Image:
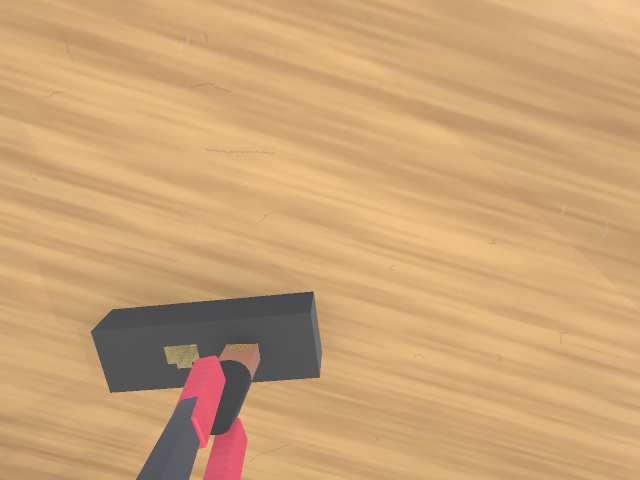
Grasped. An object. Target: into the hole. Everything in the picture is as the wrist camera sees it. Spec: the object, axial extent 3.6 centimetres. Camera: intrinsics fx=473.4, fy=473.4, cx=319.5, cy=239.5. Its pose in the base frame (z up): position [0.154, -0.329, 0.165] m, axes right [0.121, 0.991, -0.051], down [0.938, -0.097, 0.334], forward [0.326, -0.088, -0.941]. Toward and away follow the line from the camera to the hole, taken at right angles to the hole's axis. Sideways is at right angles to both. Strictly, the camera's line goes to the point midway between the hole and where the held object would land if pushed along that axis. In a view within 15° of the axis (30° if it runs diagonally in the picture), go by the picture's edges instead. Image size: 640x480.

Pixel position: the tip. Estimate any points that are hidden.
(243, 351)

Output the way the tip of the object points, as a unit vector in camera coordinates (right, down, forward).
[0.11, -0.32, 0.94]

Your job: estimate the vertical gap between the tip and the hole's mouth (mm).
2 mm

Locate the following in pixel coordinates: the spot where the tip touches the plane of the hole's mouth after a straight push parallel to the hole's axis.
(244, 349)

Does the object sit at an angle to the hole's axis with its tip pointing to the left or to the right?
Right

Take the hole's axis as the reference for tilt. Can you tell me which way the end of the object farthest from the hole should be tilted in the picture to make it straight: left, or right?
Right

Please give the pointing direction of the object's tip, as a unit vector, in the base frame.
[0.02, 0.06, -1.00]

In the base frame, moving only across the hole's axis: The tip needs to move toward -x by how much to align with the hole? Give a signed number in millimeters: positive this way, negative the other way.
0

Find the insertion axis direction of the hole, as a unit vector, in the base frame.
[0.00, 0.00, -1.00]

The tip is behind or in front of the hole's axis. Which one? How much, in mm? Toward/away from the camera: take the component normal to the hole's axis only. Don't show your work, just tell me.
In front, 13 mm

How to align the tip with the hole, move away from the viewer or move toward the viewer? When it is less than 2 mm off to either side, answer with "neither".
Away

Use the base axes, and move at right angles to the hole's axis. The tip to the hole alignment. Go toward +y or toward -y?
-y
